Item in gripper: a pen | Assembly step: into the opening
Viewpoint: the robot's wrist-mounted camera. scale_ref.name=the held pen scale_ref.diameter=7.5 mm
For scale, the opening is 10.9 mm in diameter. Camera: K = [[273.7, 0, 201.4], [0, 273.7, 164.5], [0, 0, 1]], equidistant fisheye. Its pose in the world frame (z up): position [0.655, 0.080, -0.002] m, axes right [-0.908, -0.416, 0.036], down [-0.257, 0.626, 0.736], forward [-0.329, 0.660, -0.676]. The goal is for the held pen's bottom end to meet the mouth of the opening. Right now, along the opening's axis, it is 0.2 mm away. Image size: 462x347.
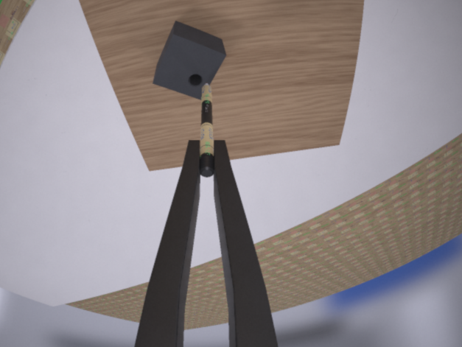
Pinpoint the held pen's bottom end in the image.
x=206, y=82

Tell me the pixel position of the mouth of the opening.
x=195, y=80

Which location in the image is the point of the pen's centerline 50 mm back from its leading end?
x=206, y=114

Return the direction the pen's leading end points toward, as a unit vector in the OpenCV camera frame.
[0.01, -0.68, 0.74]

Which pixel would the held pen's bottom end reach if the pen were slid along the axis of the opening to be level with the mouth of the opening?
x=206, y=82

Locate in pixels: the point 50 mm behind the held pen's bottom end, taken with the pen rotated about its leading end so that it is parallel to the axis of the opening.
x=210, y=119

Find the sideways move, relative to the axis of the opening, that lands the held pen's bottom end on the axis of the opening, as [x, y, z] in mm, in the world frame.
[9.4, 1.5, 0.0]

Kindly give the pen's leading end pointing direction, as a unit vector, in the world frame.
[-0.08, 0.06, -1.00]

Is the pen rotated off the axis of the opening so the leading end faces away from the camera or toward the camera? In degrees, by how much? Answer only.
Away, 5 degrees

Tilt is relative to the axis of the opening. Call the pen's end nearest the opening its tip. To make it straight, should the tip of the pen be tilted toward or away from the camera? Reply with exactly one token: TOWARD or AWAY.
TOWARD

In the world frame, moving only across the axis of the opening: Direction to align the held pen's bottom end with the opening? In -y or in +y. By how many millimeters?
+y, 1 mm

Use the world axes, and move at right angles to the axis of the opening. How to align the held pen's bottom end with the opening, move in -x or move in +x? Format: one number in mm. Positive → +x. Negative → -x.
9

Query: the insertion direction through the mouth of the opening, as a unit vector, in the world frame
[0.00, 0.00, -1.00]

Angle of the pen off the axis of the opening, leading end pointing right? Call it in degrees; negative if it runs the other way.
3

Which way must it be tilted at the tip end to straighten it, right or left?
left

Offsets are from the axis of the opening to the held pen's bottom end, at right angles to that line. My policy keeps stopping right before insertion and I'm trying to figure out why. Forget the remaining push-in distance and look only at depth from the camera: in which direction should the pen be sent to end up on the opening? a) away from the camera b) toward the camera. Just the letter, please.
b

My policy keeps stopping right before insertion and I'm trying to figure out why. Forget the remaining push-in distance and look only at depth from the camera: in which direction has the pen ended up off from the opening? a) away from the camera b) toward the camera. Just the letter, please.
a

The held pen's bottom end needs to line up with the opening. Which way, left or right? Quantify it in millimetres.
Left, 9 mm

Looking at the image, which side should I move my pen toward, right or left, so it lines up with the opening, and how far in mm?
Left, 9 mm
